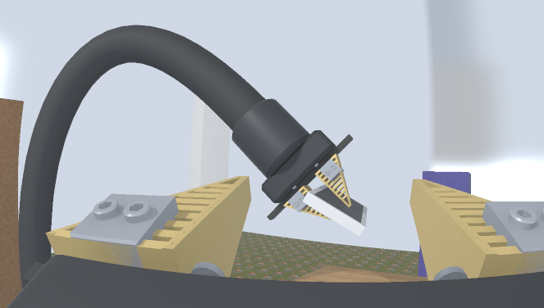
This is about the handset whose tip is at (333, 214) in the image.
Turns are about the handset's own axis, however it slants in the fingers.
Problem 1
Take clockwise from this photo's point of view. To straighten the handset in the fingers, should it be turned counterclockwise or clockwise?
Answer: Clockwise
